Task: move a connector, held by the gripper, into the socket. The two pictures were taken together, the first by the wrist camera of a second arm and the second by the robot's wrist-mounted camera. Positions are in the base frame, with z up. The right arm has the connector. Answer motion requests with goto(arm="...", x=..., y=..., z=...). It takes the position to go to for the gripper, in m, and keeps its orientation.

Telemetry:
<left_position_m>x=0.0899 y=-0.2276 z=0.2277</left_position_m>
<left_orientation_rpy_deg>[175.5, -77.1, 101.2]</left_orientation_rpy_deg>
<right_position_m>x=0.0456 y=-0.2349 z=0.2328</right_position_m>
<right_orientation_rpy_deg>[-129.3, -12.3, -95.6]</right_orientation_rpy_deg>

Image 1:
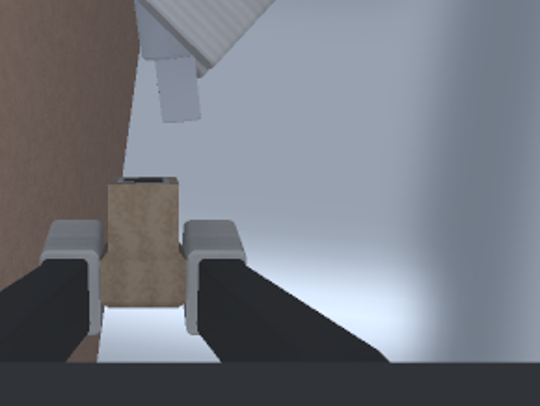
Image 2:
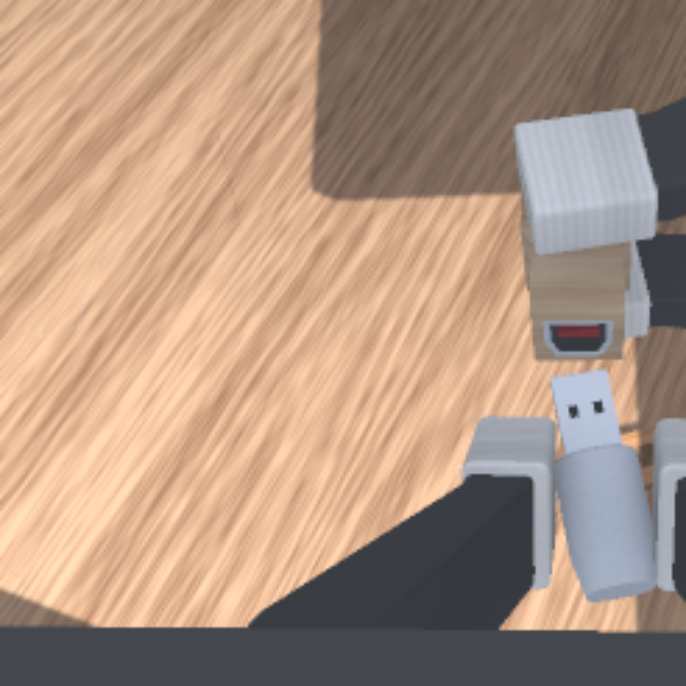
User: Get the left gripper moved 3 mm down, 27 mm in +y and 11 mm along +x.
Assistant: goto(arm="left", x=0.1009, y=-0.2006, z=0.2247)
